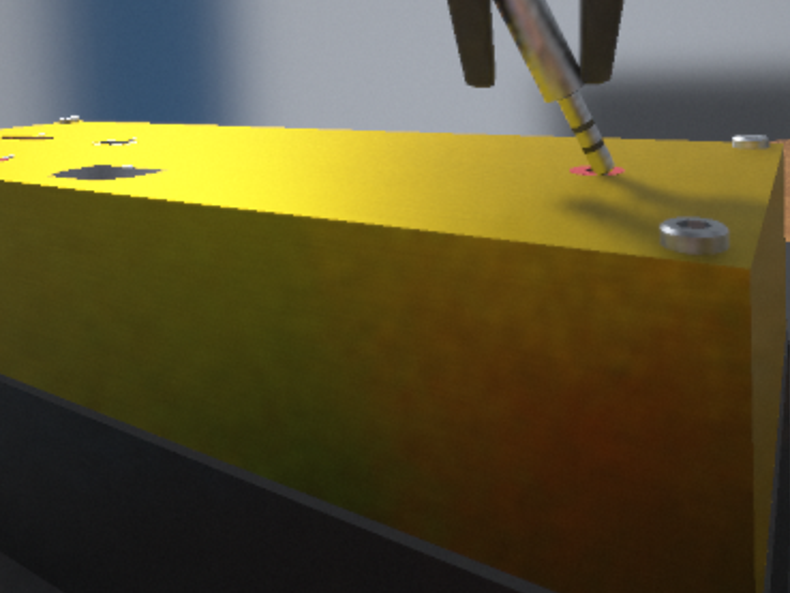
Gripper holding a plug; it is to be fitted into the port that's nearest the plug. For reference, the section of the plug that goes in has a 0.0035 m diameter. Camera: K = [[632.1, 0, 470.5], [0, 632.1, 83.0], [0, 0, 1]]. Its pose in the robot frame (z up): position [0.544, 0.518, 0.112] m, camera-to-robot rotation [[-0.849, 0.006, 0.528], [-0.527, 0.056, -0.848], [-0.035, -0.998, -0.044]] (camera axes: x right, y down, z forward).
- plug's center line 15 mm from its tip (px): (562, 85)
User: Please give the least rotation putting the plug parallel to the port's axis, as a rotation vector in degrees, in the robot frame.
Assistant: [17, -19, 0]
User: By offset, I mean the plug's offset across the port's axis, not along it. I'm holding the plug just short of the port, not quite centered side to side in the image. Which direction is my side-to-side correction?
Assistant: Leftward.
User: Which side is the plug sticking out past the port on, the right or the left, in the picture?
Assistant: right
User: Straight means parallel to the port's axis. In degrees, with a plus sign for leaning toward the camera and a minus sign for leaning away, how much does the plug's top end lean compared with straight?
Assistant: +10.2°
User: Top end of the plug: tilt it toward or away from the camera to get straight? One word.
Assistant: away
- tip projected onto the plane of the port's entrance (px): (606, 176)
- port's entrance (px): (596, 170)
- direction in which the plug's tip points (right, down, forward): [0.46, 0.88, 0.12]
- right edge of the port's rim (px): (608, 170)
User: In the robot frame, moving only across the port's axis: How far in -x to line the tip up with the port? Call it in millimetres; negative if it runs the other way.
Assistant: -3
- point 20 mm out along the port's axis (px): (593, 46)
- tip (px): (606, 171)
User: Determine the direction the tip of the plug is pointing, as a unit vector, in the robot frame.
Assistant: [-0.32, -0.29, -0.90]
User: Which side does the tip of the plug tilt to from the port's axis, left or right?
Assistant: right
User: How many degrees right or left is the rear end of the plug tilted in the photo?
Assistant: 24.0° left.
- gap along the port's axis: 1 mm
